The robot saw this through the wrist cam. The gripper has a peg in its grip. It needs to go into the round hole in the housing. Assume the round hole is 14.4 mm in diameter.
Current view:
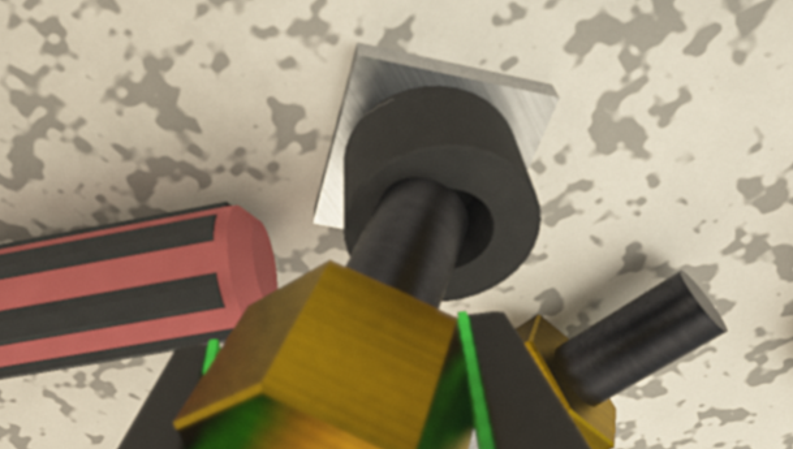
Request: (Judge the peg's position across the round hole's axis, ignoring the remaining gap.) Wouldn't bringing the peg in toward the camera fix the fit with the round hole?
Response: No
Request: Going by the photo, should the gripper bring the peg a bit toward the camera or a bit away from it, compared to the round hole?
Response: A bit away from the camera, 4.8 mm.
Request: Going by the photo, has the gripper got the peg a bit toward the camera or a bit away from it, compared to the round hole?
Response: A bit toward the camera, 4.8 mm.
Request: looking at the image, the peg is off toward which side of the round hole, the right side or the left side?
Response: the left side
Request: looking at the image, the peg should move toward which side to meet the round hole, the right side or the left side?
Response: the right side
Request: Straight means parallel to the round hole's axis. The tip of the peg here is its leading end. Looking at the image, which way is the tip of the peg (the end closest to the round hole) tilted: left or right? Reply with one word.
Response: right
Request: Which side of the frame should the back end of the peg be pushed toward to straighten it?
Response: Right
